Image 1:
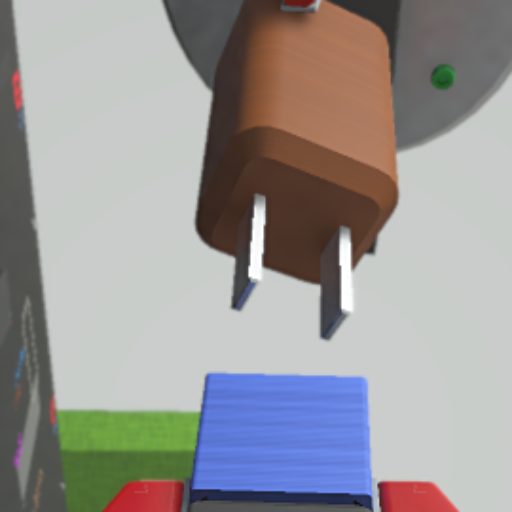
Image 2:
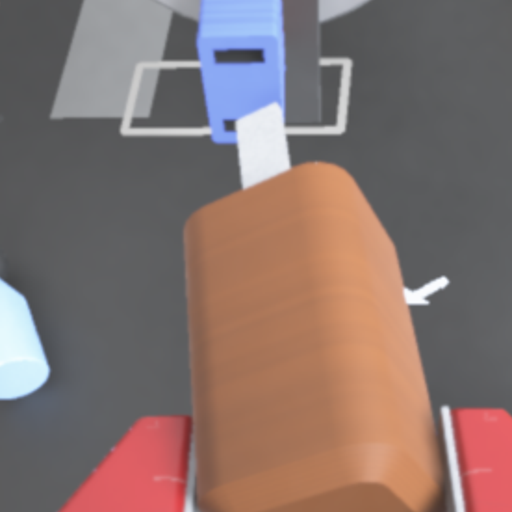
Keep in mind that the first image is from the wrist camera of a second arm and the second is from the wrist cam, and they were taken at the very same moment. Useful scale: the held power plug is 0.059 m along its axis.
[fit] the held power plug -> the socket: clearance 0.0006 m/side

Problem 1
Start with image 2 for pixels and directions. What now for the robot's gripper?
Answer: Swing the held power plug's back end 6 degrees left, pivoting on its leading end. Roll it 24 degrees clockwise, as seen from its back end. Shift the held power plug 5.5 mm left and 0.8 mm away from the camera. Then guide it straight in.
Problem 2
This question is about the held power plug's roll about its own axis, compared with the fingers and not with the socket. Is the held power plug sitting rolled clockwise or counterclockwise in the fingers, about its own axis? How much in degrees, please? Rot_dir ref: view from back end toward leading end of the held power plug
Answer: Counterclockwise, 24 degrees
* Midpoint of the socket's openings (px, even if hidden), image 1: (285, 408)
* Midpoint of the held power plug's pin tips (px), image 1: (291, 312)
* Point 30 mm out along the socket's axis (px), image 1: (292, 260)
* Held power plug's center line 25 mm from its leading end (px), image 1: (295, 187)
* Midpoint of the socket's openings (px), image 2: (243, 92)
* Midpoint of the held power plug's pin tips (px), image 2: (279, 144)
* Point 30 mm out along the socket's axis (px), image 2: (236, 243)
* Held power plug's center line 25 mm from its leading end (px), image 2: (298, 280)
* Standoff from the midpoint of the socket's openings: 11.6 mm
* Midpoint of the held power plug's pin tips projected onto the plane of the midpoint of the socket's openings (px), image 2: (279, 90)
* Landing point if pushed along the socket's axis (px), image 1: (288, 375)
